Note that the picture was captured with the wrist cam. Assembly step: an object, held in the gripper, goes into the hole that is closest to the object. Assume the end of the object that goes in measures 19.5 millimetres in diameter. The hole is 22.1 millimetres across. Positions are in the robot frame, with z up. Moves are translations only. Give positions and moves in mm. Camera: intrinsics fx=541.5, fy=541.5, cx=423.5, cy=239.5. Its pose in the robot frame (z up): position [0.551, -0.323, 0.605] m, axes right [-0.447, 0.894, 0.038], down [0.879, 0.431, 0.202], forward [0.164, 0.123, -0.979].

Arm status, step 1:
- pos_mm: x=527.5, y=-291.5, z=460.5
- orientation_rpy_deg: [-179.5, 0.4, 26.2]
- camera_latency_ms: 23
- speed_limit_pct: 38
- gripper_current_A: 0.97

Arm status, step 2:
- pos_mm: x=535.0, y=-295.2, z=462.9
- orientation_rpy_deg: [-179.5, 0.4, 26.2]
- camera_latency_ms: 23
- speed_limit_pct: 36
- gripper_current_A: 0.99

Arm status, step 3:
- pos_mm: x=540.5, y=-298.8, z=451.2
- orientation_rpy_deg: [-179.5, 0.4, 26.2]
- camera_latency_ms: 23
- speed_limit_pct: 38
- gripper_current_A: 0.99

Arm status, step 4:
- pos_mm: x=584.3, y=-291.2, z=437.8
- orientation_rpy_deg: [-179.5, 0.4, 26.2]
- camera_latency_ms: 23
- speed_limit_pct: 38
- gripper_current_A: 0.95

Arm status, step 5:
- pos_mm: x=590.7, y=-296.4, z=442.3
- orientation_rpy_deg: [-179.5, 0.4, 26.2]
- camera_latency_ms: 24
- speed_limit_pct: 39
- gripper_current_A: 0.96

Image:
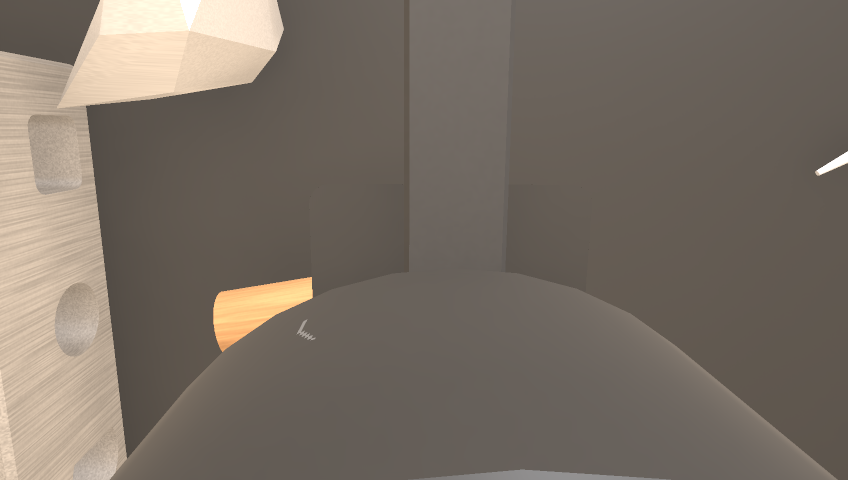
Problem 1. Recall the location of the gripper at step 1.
x=527.5, y=-291.5, z=460.5
